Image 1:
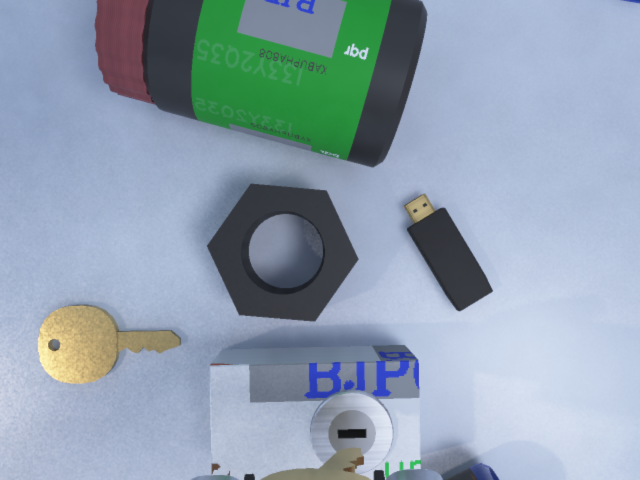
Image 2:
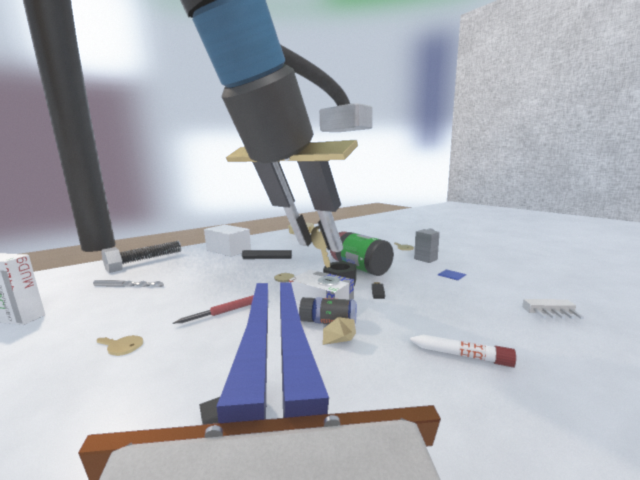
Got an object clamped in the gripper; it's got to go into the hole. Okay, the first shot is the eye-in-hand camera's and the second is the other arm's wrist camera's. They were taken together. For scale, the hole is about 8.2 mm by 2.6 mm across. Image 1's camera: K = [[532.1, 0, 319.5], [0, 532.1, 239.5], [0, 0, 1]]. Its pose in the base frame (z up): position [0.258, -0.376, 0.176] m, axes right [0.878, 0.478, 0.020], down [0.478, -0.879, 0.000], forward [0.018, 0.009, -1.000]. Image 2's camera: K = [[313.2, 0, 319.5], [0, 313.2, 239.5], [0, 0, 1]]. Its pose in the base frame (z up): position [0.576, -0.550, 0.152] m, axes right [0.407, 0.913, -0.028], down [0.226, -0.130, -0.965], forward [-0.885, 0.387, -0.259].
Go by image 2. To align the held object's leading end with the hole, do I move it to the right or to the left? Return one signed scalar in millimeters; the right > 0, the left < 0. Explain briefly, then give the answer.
Tip at (328, 267), hole at (328, 280)
Gap along the axis ≈ 14.4 mm
Pushed straight in, it lands at (328, 279)
Its miss has a component of 0.3 px to the right
Scale that way ≈ 0.94 px/mm
Offset = 0.3 / 0.94 = 0.3 mm
Answer: -0.3

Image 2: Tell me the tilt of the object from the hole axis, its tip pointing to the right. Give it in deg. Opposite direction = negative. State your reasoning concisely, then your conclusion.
Tip at (328, 267)
30 mm back along its center line: (321, 239)
If it were straight, that would be at (327, 239)
The difference has a component of 6.4 px to the left
At about 0.96 px/mm, that's 6.4 / 0.96 = 6.7 mm
Its tail end leans asin(6.7 / 30) = 13° that way, so its tip points to the right
Answer: 13

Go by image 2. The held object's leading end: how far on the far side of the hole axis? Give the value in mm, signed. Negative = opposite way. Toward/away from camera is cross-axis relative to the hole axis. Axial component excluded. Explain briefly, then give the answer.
Image 2: tip at (328, 267), hole at (328, 280)
Image 1: tip at (356, 451), hole at (352, 433)
Let g be the gap along the axis, d the offset away from image 2's camera, and s the offset to the right in image 2
s ≈ 0.4 mm
In image 2 it looks 13.5 mm out along the axis: 0.92 g + 0.38 d = 13.5
In image 1 it looks 4.5 mm out along the axis: 0.35 g - 0.86 d - 0.38 s = 4.5
Solving: g = 14.5 mm, d = 0.5 mm
Answer: 0.5

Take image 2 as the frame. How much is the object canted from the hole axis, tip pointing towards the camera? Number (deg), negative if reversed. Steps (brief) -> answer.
If it were straight, the object would be seen about 70° from end-on
It's seen about 87° from end-on
Its tail end leans 87 - 70 = 17° further from the camera, so its tip points nearer to the camera
Answer: 17

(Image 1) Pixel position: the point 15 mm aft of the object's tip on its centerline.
(339, 469)

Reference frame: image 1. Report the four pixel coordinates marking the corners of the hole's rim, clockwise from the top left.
(337, 429), (366, 428), (366, 437), (337, 438)

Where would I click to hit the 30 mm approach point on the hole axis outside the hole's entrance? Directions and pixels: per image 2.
(327, 253)

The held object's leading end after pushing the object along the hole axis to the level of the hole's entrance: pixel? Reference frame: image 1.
(352, 431)

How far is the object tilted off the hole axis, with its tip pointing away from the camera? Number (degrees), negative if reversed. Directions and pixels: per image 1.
10

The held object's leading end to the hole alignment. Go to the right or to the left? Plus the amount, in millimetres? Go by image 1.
0.1 mm left
